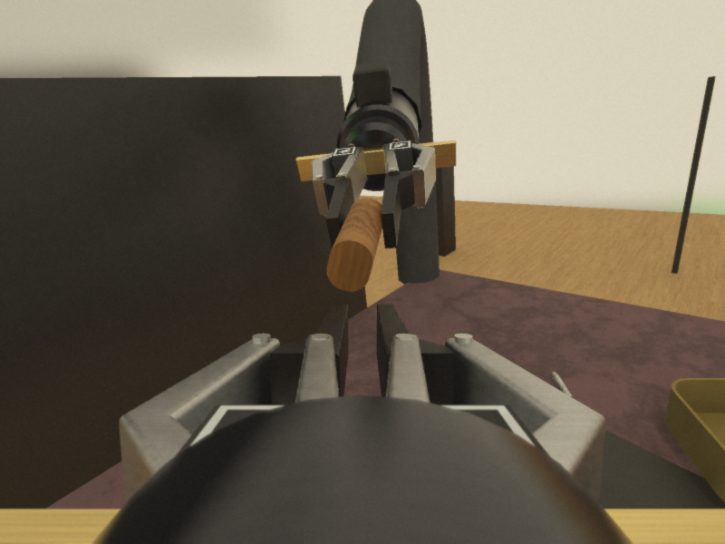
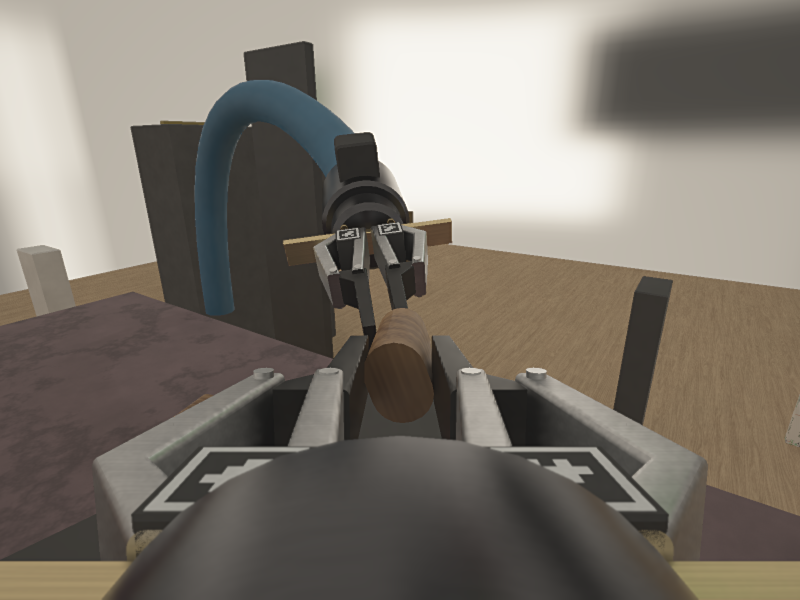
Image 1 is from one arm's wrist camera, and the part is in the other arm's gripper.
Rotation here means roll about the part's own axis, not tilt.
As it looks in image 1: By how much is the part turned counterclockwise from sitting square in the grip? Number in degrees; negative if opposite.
-20

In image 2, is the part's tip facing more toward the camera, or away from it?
Away

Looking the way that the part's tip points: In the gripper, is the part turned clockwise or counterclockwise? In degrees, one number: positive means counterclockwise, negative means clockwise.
+20

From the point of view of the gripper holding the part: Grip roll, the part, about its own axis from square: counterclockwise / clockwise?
Counterclockwise
